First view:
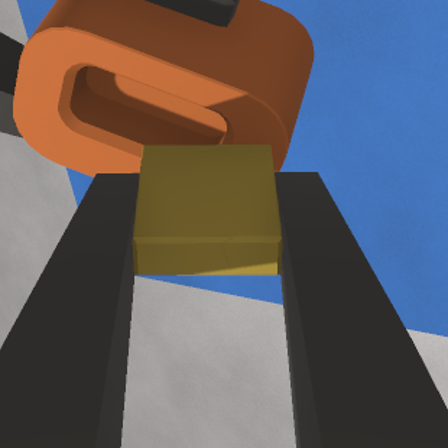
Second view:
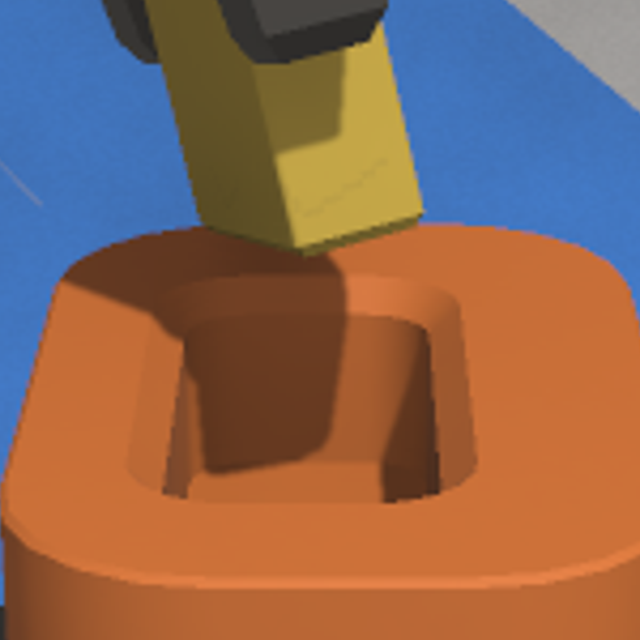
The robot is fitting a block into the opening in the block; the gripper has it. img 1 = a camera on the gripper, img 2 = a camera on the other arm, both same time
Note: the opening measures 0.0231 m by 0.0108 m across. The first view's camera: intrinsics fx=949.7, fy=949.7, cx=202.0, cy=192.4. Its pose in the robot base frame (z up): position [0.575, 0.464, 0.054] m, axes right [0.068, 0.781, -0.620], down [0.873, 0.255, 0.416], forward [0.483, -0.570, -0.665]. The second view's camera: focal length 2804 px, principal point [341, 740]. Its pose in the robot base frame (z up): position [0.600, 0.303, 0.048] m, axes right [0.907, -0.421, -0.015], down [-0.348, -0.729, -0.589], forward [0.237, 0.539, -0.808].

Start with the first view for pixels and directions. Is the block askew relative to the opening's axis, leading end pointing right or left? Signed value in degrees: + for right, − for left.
-10
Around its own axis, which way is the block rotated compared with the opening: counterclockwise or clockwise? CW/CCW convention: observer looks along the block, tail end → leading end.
Counterclockwise
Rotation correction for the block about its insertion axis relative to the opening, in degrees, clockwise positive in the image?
+17
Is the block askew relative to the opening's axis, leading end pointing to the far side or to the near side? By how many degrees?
14° to the far side
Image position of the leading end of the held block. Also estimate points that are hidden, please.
[207, 160]
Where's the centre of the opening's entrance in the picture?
[144, 122]
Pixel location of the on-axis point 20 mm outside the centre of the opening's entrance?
[100, 213]
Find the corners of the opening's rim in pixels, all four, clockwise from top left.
[75, 65], [229, 123], [209, 176], [63, 121]
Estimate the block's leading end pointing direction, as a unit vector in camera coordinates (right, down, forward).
[0.00, -0.53, 0.85]
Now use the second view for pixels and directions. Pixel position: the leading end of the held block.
[308, 230]
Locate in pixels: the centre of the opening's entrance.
[304, 378]
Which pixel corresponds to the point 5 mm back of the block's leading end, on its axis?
[281, 117]
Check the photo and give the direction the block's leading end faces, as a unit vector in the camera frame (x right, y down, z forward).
[0.23, 0.93, 0.29]
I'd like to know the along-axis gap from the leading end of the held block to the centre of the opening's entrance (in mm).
2.9
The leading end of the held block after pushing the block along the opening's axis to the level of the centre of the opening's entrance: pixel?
[308, 294]
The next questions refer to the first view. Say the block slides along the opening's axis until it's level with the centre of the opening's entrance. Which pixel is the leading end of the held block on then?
[211, 148]
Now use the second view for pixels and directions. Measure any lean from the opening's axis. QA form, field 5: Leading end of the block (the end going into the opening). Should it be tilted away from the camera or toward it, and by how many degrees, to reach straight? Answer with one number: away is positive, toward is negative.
11°
